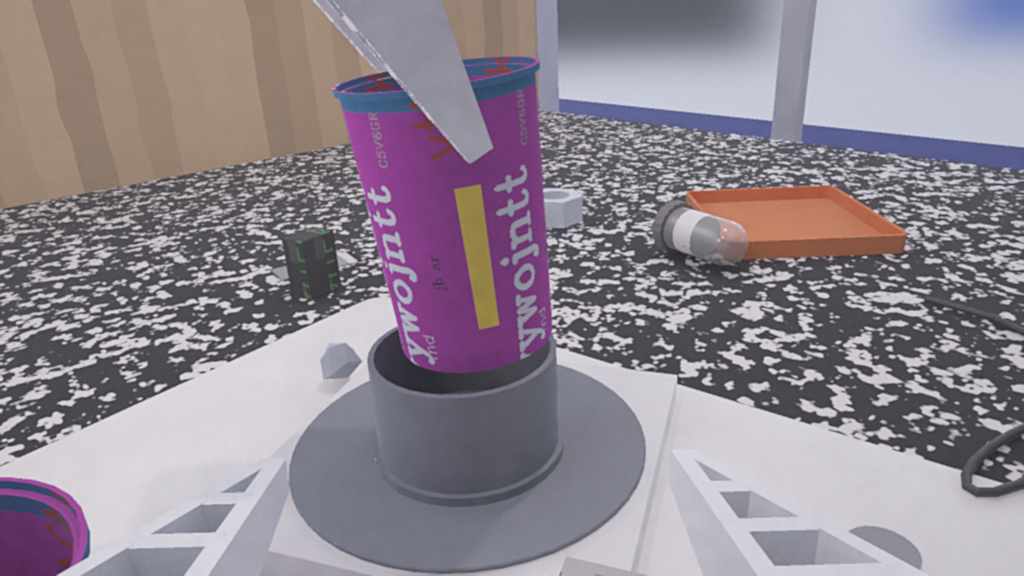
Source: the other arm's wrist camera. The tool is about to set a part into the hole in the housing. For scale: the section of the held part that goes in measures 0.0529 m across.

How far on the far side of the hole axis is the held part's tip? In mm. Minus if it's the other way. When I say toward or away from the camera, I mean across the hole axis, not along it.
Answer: 2.6
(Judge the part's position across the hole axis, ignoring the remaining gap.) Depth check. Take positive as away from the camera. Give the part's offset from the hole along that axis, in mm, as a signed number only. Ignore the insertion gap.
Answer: +2.6
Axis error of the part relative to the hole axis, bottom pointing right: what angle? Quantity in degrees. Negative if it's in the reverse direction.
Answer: 4.4
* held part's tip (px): (477, 333)
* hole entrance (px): (462, 348)
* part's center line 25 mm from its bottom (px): (467, 267)
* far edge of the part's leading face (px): (474, 302)
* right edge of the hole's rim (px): (549, 341)
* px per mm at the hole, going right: 2.9
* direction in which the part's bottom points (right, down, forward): [0.12, 0.91, 0.40]
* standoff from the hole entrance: 4.1 mm
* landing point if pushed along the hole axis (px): (478, 343)
